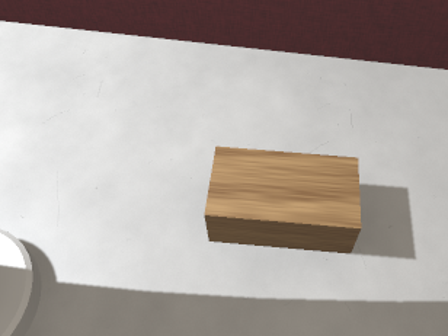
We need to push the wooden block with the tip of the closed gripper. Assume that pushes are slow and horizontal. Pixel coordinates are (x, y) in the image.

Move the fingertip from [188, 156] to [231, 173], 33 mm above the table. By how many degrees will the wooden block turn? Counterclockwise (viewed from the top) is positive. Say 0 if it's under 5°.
0
